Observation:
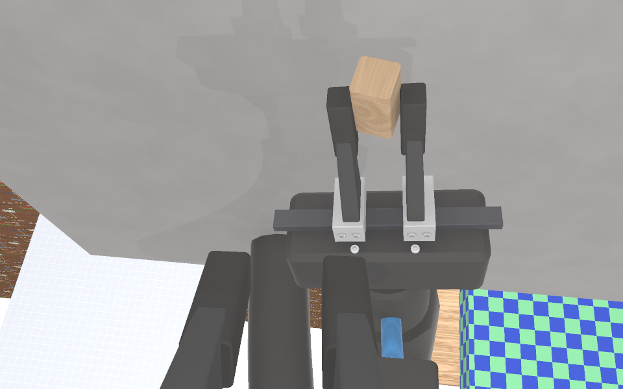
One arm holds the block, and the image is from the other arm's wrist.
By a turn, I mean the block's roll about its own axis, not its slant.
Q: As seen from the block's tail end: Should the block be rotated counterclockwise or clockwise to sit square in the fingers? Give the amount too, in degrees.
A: Clockwise, 17°
